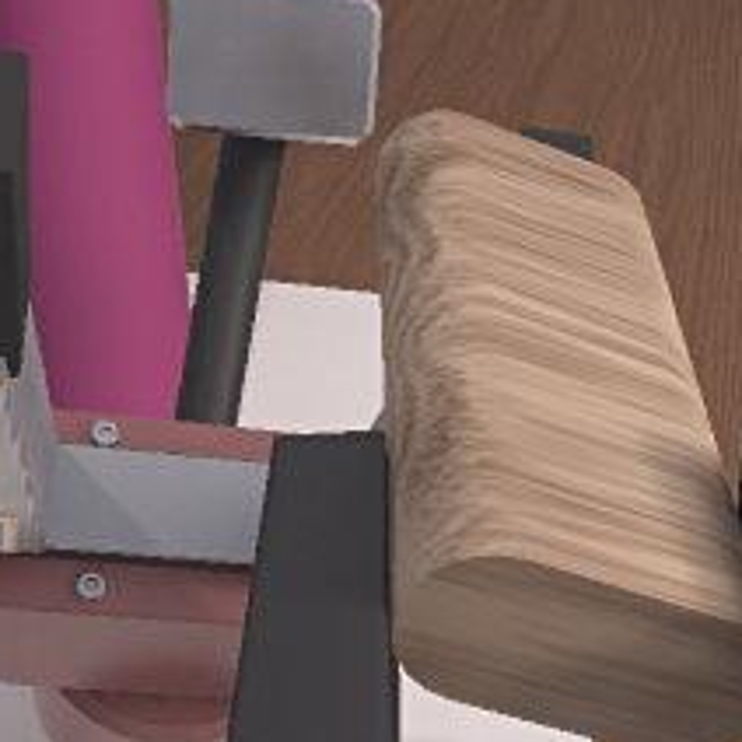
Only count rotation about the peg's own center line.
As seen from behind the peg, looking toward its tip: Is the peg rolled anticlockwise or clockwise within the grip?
Clockwise

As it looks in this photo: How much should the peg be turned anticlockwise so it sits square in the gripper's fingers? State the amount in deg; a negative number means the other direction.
25.8

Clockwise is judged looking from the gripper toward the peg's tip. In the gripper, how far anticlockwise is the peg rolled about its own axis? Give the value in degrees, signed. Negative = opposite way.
-25.8
